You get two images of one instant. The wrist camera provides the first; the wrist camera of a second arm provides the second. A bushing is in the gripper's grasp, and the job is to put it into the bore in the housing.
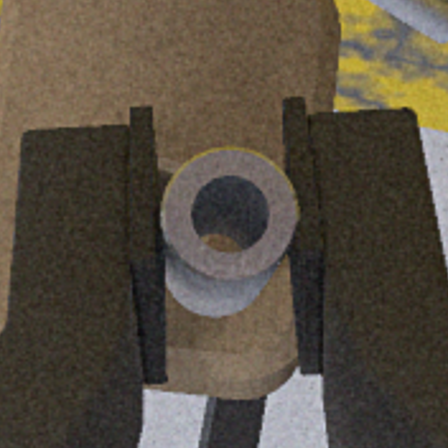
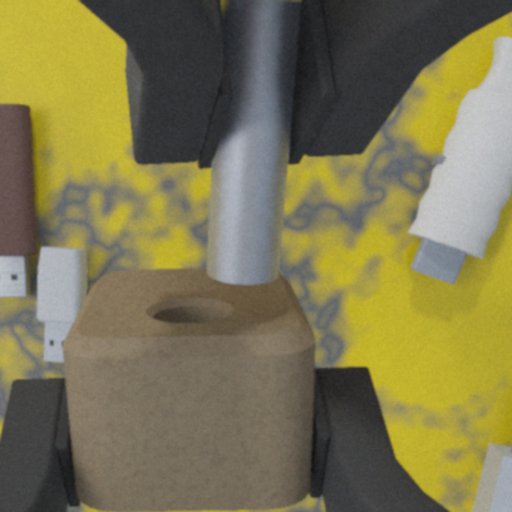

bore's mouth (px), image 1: (146, 219)
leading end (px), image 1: (215, 263)
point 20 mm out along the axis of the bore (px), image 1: (128, 163)
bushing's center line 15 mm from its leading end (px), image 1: (222, 241)
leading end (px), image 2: (242, 273)
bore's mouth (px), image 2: (189, 310)
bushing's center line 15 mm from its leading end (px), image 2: (250, 142)
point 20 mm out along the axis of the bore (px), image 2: (185, 145)
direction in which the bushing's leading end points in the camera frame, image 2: [-0.03, 0.90, 0.43]
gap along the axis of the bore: 5.6 mm
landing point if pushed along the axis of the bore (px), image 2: (242, 318)
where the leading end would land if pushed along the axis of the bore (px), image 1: (216, 275)
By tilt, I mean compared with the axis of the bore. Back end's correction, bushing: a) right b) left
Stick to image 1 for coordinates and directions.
b
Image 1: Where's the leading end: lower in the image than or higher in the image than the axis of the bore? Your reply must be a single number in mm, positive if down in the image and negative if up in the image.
4.8
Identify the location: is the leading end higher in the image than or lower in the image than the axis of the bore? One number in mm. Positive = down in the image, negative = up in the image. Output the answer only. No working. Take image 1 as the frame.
4.8
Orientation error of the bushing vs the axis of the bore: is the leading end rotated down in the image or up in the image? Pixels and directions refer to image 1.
up
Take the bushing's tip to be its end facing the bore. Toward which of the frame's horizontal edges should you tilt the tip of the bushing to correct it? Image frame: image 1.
Toward the bottom edge
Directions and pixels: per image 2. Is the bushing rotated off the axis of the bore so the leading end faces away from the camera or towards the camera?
away
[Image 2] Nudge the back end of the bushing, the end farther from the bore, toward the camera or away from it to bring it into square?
Away from it
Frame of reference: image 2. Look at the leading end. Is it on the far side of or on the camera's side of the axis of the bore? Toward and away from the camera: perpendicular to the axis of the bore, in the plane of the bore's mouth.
camera's side
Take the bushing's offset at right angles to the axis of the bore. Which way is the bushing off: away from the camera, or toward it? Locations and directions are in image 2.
toward
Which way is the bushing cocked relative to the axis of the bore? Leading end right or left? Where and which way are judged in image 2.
left
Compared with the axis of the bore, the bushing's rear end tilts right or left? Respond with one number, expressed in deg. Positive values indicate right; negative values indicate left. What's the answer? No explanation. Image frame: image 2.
3
